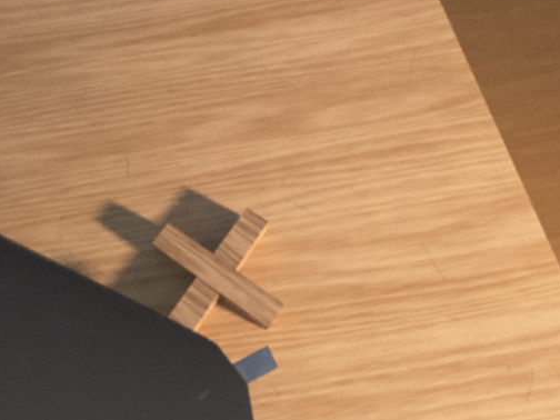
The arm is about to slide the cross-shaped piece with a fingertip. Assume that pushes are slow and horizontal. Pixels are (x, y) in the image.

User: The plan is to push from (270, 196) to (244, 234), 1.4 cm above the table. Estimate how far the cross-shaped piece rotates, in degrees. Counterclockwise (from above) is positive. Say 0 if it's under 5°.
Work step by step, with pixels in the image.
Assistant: In the image, it goes mostly down.
The center of mass is at (216, 276).
The push's line passes through the center of mass.
Pushing down, through the center of mass, slides it with almost no turn.
Answer: 0
